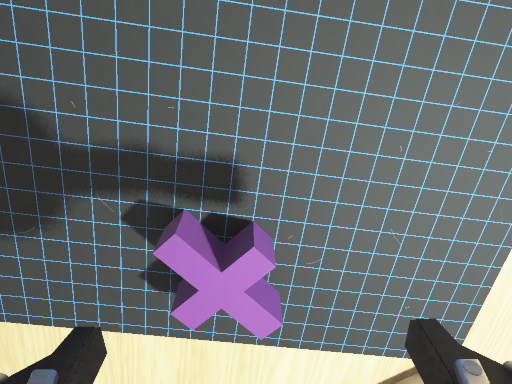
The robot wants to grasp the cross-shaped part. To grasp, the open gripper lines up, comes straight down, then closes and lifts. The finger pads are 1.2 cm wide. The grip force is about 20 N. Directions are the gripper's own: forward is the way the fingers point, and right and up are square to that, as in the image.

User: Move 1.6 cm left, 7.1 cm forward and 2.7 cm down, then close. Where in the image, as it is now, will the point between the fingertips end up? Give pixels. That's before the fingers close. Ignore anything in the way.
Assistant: (226, 273)

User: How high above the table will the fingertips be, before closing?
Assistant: 0.6 cm

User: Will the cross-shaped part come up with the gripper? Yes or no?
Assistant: Yes

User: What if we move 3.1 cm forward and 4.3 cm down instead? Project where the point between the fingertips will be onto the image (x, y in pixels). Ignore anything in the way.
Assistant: (256, 351)

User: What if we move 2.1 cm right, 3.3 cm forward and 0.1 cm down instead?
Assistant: (303, 276)
